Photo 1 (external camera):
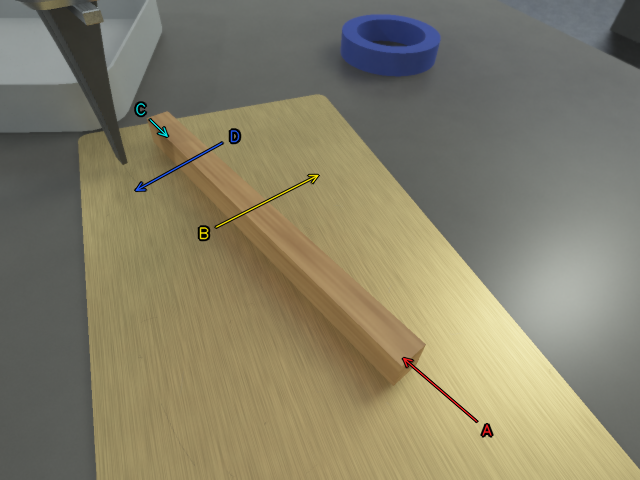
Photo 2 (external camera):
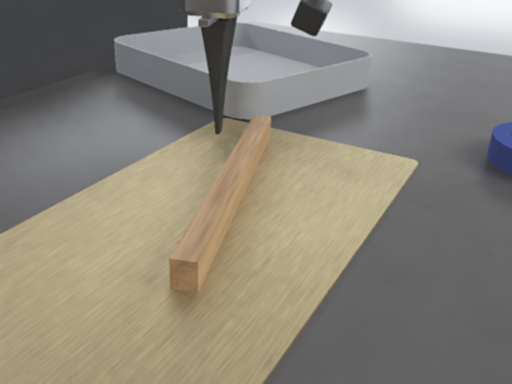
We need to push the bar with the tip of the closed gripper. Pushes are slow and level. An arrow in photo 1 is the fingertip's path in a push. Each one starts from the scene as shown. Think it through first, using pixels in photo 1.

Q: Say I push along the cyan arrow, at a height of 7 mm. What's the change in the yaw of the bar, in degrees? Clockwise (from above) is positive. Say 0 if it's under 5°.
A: Center of mass: (254, 216)
Path: (150, 119) to (166, 136)
The line of the push goes through the center of mass.
That leaves almost no lever to turn it.
Answer: 0

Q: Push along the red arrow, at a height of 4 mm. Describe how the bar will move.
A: Center of mass: (254, 216)
Path: (476, 421) to (403, 358)
Looking along the push, its line passes 4 mm left of the center of mass.
That leaves almost no lever to turn it.
Answer: It slides along with almost no turn.
